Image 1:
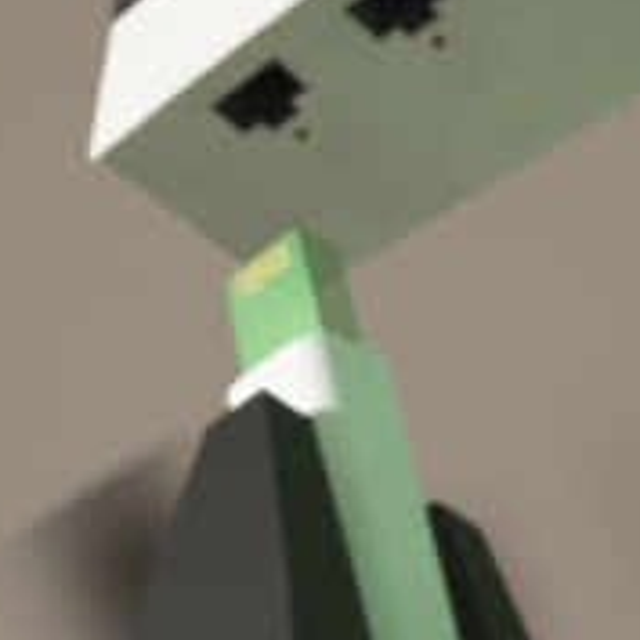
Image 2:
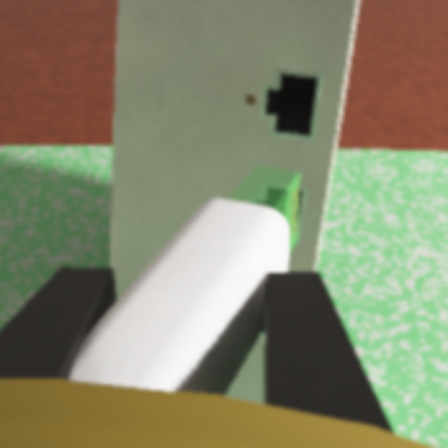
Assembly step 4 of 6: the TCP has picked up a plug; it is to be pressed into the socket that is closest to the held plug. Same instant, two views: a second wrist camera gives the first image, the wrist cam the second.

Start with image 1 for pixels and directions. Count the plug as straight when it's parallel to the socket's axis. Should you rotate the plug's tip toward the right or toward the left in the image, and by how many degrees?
Toward the right, 10.1°

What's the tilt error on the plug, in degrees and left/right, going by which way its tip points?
10.1° left

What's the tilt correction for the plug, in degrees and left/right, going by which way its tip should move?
10.1° right

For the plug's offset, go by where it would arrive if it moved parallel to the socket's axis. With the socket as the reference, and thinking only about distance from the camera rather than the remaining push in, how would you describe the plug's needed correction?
Further from the camera

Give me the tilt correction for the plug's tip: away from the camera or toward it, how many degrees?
Away from the camera, 9.8°

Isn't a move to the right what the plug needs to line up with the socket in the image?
No

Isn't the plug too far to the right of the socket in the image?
Yes

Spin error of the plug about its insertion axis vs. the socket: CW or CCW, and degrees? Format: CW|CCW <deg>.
CCW 4.9

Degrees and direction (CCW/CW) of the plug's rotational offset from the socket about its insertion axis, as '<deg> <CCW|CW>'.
4.9 CCW
